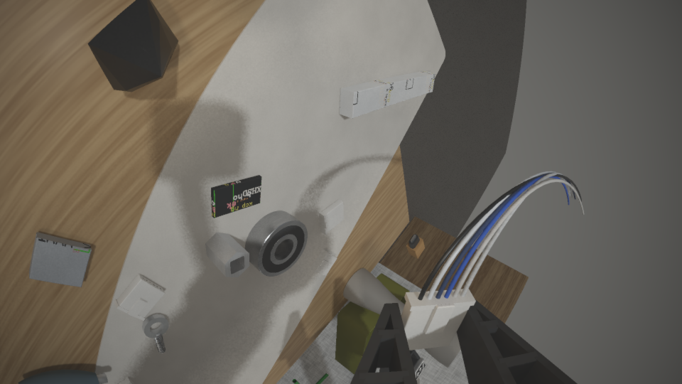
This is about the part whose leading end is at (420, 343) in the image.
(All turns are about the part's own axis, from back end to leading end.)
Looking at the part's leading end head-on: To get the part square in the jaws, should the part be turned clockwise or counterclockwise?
counterclockwise

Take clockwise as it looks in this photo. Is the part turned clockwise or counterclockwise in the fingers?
counterclockwise
